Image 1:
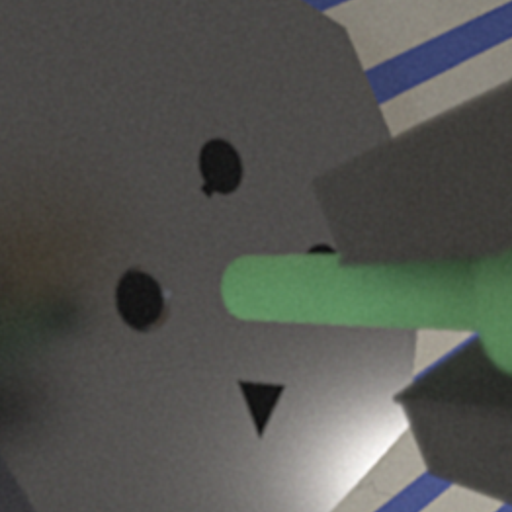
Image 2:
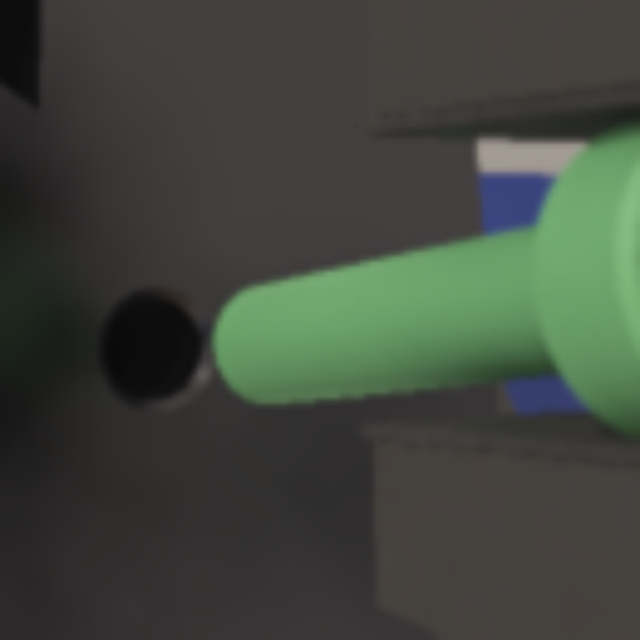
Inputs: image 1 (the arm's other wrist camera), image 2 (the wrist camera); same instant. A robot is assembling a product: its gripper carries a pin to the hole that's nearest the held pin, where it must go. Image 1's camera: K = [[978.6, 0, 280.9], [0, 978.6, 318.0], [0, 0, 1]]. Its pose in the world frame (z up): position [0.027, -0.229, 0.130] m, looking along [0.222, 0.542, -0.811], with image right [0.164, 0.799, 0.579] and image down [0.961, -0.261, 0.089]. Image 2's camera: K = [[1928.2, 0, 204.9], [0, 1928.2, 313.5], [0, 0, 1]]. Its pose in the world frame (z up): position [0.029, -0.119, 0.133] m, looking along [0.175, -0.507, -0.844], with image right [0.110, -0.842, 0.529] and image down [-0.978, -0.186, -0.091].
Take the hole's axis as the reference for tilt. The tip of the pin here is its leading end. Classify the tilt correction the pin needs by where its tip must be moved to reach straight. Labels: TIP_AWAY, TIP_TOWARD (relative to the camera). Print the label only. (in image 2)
TIP_AWAY
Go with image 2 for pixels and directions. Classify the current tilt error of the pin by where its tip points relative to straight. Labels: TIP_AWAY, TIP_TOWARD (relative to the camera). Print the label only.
TIP_TOWARD
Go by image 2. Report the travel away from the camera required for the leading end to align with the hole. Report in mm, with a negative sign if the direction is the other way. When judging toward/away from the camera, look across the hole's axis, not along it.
0.2
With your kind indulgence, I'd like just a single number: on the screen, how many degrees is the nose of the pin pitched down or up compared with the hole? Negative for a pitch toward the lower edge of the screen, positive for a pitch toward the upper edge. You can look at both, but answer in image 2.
-5°
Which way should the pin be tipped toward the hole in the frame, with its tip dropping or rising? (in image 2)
rising
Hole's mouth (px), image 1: [143, 298]
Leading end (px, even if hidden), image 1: [244, 287]
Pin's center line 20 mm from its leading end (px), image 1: [386, 290]
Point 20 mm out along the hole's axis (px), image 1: [255, 280]
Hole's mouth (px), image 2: [157, 349]
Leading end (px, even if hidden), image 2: [264, 345]
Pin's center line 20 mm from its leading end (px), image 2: [463, 314]
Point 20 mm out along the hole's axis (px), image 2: [284, 357]
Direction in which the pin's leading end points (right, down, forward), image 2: [-0.43, 0.09, 0.90]
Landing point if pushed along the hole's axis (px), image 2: [154, 340]
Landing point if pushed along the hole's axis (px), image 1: [146, 302]
